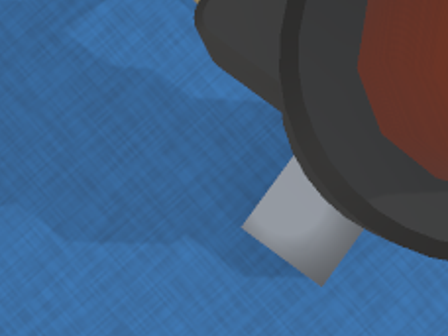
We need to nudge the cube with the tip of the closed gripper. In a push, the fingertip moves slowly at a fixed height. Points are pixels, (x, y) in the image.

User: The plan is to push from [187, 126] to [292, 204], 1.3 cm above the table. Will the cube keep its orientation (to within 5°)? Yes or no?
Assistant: Yes
